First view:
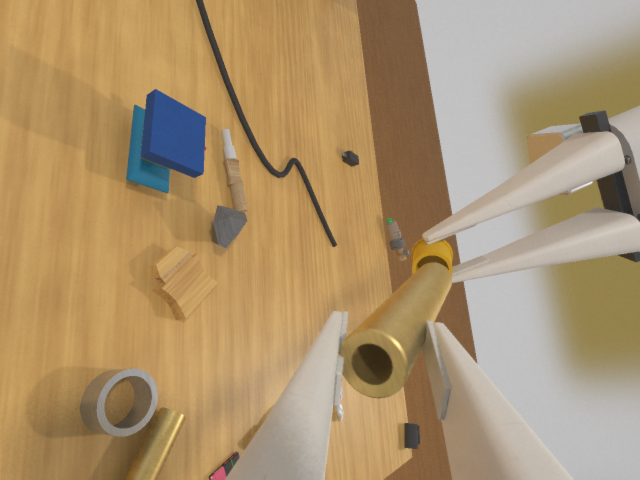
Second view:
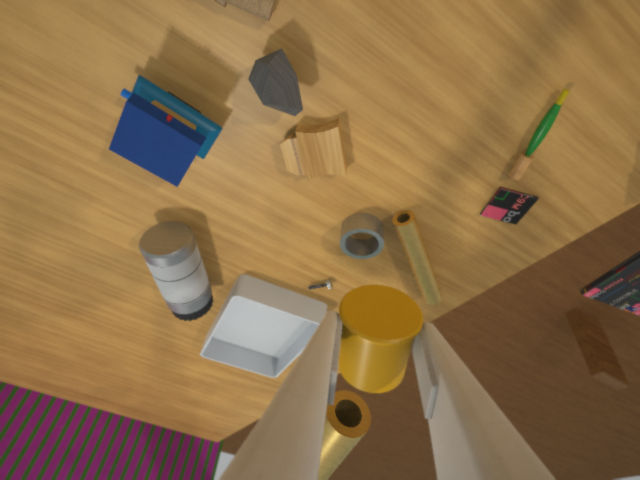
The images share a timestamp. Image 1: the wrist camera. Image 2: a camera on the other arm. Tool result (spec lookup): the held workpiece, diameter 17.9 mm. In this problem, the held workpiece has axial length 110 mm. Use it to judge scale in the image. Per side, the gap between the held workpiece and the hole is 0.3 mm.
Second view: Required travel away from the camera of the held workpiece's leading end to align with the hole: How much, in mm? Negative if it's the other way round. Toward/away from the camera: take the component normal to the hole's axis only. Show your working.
The second view: tip at (348, 413), hole at (371, 364)
The first view: tip at (433, 279), hole at (432, 270)
Let g be the gap along the axis, d the offset away from the second view's camera, and s the offset to the right in the second view
s ≈ -5.0 mm
In the second view it looks 19.0 mm out along the axis: 0.65 g - 0.76 d - 0.02 s = 19.0
In the first view it looks 0.6 mm across the axis (right is positive): -0.92 d + 0.4 s = 0.6
Solving: g = 25.8 mm, d = -2.8 mm
Answer: 2.8
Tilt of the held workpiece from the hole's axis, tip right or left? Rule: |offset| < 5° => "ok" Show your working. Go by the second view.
Tip at (348, 413)
30 mm back along its center line: (324, 446)
If it were straight, that would be at (341, 455)
The difference has a component of 19.0 px left
At about 2.42 px/mm, that's 19.0 / 2.42 = 7.9 mm
Its rear end leans asin(7.9 / 30) = 15° that way, so its tip points right
Answer: Right
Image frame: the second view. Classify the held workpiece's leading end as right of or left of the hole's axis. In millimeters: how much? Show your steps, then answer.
Tip at (348, 413), hole at (371, 364)
Gap along the axis ≈ 26.0 mm
Pushed straight in, it lands at (355, 367)
Its miss has a component of 14.9 px left
Scale that way ≈ 3.0 px/mm
Offset = 14.9 / 3.0 = 5.0 mm
Answer: Left, 5.0 mm
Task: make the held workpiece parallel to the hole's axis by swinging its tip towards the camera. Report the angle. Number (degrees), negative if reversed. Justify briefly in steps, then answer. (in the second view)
Tip at (348, 413)
30 mm back along its center line: (324, 446)
If it were straight, that would be at (341, 455)
The difference has a component of 2.9 px farther from the camera
At about 2.38 px/mm, that's 2.9 / 2.38 = 1.2 mm
Its rear end leans asin(1.2 / 30) = 2° that way, so its tip points closer to the camera
Answer: -2
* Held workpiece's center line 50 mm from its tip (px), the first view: (415, 304)
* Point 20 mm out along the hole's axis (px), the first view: (432, 284)
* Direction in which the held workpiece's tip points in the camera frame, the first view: [0.41, -0.10, 0.91]
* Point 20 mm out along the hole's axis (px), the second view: (364, 400)
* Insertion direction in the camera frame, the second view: [0.05, -0.84, -0.54]
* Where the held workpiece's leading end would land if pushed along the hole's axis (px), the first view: (432, 261)
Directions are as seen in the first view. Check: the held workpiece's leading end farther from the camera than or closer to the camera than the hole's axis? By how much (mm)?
Closer, 5.7 mm
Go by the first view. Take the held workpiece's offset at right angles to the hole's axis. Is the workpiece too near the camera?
Yes
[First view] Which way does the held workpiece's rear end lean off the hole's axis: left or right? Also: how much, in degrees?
Left, 8°
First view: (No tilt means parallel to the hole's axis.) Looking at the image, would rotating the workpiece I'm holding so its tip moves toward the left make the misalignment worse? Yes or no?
No
